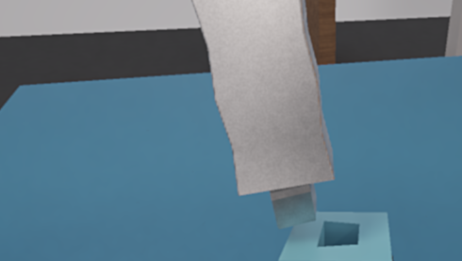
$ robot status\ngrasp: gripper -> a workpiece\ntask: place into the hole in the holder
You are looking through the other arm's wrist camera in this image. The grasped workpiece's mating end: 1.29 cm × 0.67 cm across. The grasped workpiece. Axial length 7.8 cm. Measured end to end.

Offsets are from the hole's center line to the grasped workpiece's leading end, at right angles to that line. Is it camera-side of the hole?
No.
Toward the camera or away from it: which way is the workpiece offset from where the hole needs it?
Away
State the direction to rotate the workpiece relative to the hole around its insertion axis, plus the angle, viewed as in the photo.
clockwise, 5°
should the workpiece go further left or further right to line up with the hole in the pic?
further right
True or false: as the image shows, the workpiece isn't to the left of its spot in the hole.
False
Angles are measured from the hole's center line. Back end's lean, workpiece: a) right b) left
b
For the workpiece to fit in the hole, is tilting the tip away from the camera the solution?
No
